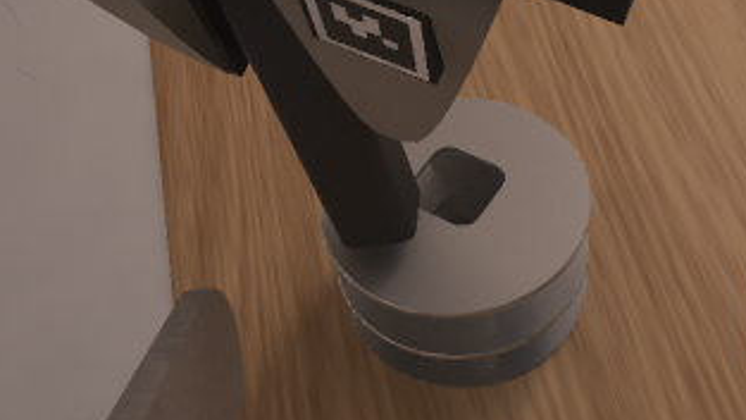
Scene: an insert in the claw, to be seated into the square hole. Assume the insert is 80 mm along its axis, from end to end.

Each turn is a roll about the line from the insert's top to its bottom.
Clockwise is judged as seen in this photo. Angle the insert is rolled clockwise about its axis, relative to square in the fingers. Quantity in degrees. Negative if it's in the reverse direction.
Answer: -19
